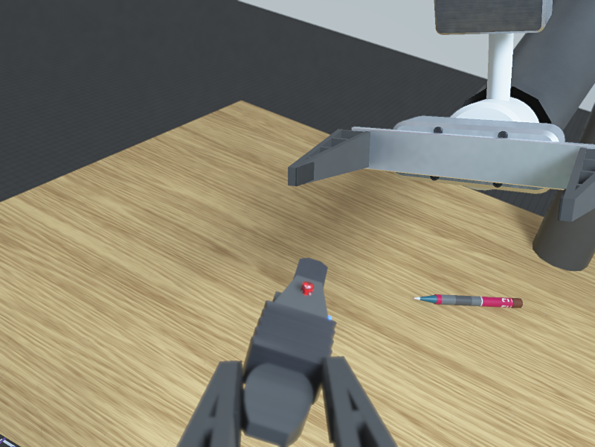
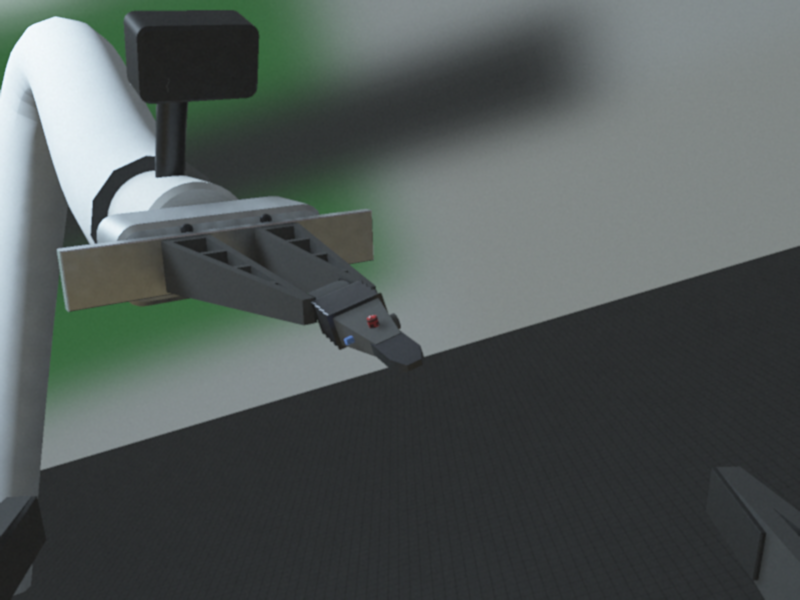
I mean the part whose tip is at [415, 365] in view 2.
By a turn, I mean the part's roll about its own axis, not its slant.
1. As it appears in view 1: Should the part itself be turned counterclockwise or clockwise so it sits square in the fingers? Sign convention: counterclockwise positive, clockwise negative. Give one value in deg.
16.3
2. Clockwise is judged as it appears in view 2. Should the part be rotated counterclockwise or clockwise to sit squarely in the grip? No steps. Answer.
Clockwise
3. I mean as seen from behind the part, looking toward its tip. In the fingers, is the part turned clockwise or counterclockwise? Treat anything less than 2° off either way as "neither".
Clockwise
